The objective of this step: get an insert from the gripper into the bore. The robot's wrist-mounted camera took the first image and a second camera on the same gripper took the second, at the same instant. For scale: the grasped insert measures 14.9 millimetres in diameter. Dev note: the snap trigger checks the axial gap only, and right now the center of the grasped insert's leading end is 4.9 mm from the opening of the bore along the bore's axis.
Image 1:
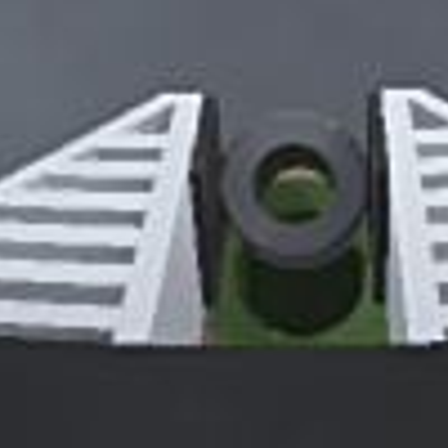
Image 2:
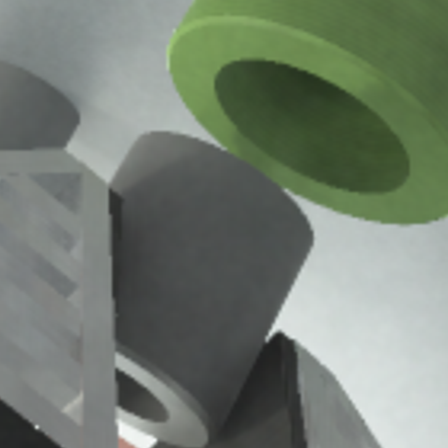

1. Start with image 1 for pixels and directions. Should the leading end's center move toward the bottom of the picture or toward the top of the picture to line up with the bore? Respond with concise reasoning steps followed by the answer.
Leading end at [299, 204], bore at [300, 273]
Gap along the axis ≈ 4.9 mm
Pushed straight in, it lands at [301, 209]
Its miss has a component of 63.6 px toward the top of the picture
Scale that way ≈ 8.43 px/mm
Offset = 63.6 / 8.43 = 7.5 mm
So: Down
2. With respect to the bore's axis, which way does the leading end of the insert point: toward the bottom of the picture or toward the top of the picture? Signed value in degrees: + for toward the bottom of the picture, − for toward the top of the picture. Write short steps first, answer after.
Leading end at [299, 204]
10 mm back along its center line: [295, 191]
If it were straight, that would be at [294, 192]
The difference has a component of 0.5 px toward the top of the picture
At about 9.43 px/mm, that's 0.5 / 9.43 = 0.1 mm
Its tail end leans asin(0.1 / 10) = 1° that way, so its leading end points toward the bottom of the picture
So: 1
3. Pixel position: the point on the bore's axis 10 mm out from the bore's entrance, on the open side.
[296, 267]
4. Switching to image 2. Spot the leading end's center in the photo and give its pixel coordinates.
[221, 195]
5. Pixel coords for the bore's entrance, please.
[309, 128]
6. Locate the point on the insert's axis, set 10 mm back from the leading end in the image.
[155, 314]
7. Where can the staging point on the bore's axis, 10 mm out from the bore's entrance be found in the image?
[248, 248]
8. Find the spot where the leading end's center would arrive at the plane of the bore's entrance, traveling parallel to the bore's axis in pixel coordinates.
[250, 141]
